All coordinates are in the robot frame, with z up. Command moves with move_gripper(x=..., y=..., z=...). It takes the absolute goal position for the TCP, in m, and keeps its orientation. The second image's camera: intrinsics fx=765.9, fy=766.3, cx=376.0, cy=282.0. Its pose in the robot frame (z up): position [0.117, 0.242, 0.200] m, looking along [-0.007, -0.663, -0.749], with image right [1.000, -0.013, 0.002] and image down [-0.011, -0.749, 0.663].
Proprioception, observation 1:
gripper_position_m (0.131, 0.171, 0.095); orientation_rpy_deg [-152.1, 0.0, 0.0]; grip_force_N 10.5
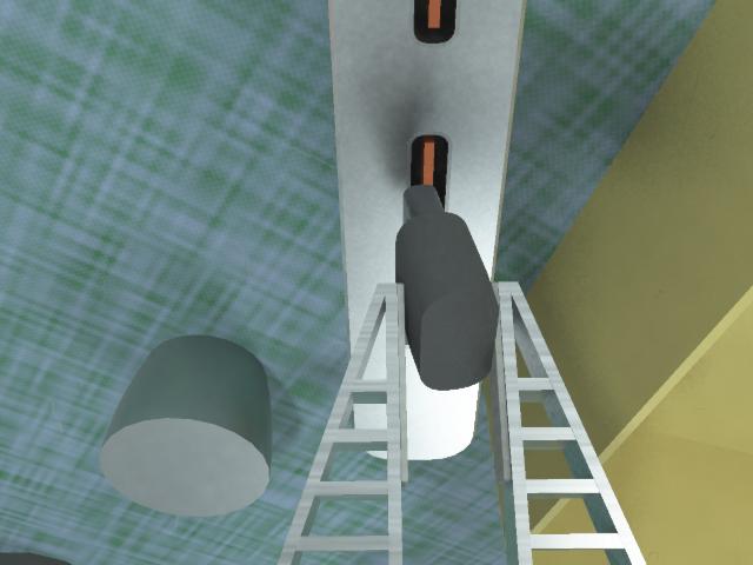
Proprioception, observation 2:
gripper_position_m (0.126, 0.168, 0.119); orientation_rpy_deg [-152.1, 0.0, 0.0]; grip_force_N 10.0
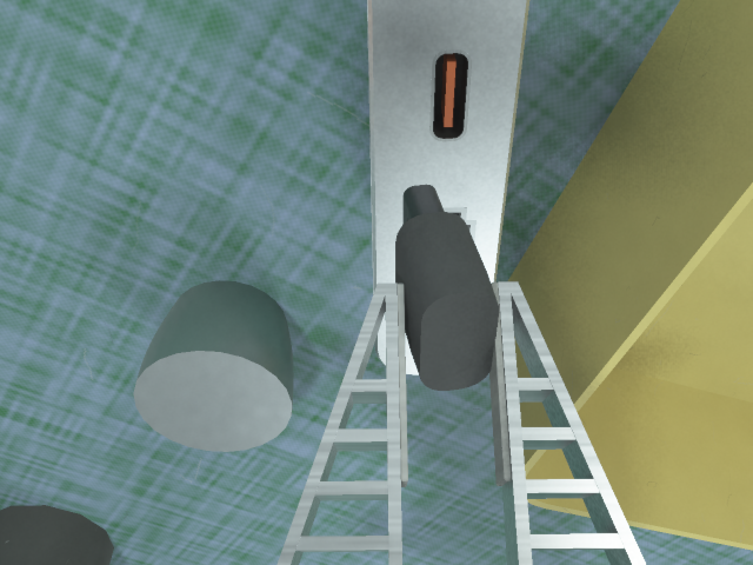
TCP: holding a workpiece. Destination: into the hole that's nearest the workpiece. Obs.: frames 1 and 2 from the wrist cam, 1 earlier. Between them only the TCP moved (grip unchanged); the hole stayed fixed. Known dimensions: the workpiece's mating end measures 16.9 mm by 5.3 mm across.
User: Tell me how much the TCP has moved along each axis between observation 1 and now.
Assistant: (-0.005, -0.003, 0.024)

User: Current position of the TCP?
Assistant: (0.126, 0.168, 0.119)

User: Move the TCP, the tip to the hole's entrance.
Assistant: move_gripper(x=0.133, y=0.174, z=0.087)

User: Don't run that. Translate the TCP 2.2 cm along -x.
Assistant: move_gripper(x=0.104, y=0.168, z=0.119)

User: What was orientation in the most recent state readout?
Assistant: [-152.1, 0.0, 0.0]
